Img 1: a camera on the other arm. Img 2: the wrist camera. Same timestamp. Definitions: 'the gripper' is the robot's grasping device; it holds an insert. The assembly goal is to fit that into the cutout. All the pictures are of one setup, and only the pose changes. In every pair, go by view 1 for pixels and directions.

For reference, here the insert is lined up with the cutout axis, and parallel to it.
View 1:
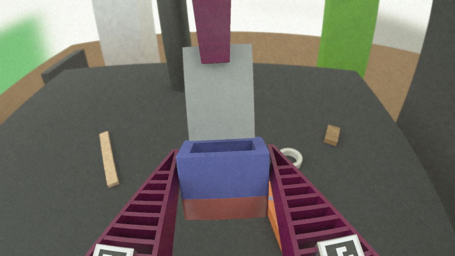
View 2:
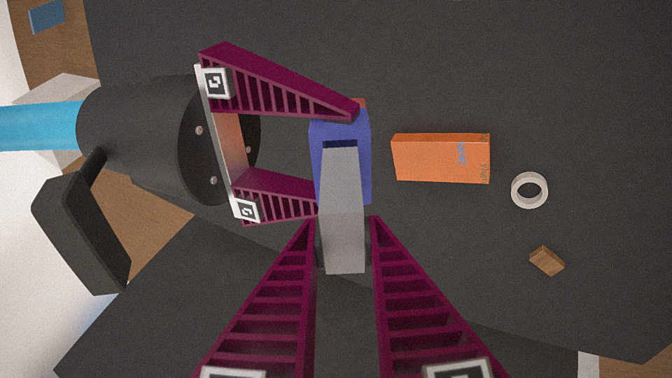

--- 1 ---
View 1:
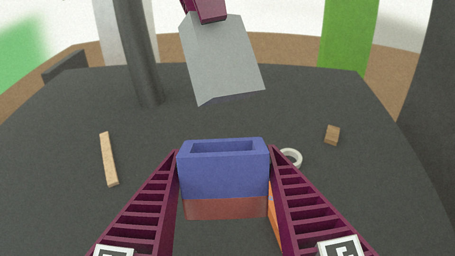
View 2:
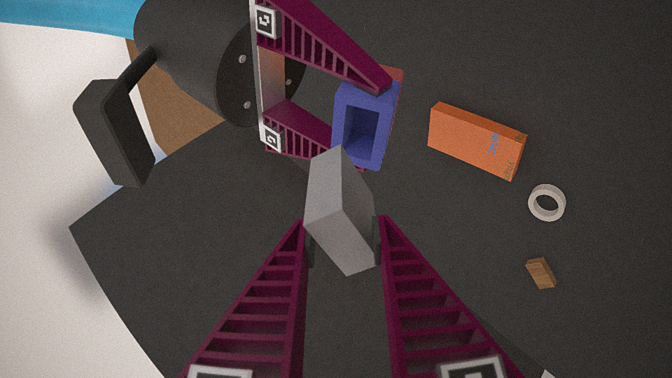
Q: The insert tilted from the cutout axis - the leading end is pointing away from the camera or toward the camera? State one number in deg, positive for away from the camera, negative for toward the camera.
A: -16
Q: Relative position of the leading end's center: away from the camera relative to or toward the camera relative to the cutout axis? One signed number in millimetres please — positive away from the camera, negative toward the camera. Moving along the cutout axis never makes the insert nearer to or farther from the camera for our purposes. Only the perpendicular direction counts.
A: -0.6
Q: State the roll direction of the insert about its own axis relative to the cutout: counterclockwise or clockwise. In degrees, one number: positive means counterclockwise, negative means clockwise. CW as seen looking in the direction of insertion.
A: +35
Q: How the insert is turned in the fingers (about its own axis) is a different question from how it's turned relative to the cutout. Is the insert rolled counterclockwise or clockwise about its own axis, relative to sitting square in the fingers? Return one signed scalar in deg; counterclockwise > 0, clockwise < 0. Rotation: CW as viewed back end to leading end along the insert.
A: +26
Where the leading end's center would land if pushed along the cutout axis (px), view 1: (234, 146)
